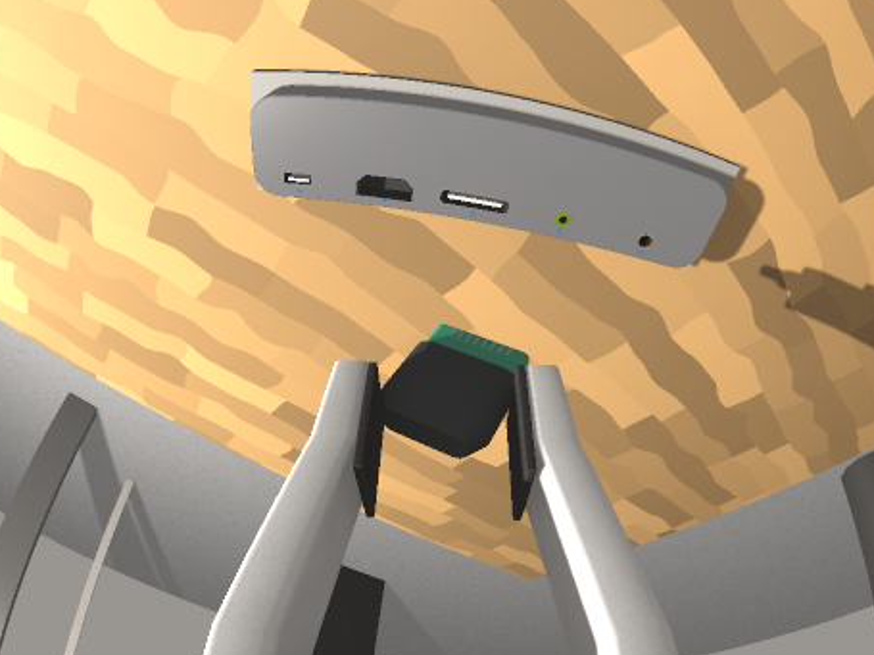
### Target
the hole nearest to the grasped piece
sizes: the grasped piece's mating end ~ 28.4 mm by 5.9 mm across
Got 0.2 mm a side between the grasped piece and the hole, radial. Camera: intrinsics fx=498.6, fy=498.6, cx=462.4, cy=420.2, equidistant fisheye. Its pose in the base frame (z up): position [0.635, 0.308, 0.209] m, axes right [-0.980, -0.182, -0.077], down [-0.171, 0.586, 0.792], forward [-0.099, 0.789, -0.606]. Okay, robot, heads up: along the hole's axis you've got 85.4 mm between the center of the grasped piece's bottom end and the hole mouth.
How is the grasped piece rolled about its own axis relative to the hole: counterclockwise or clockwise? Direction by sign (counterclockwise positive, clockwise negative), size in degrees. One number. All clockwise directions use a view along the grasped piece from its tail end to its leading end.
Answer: 6.9
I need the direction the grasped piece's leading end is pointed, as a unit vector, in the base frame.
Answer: [-0.37, -0.02, -0.93]
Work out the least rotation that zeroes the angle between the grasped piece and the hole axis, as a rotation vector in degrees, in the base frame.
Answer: [1, -21, 0]
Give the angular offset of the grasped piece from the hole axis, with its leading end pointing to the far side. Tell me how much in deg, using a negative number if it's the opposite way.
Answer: 1.8
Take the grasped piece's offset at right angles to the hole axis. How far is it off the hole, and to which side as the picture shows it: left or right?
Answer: 8 mm to the right
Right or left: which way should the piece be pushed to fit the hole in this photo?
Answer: It should be pushed to the left.
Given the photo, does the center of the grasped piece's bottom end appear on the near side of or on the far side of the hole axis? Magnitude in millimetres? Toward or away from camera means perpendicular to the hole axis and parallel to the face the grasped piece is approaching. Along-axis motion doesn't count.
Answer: 1 mm to the far side
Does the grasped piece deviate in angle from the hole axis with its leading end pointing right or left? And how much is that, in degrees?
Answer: 21.4° right
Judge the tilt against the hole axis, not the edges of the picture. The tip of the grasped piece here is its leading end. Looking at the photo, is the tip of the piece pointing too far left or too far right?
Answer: It's pointing too far right.
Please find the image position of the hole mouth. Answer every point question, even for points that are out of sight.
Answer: (474, 201)
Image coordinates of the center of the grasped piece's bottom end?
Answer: (483, 344)
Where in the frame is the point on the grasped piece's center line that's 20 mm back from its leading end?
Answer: (451, 389)
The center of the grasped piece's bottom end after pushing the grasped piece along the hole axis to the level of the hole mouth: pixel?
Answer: (492, 204)
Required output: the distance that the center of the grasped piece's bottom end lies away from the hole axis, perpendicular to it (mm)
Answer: 8
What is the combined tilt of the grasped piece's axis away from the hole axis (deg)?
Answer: 21.5
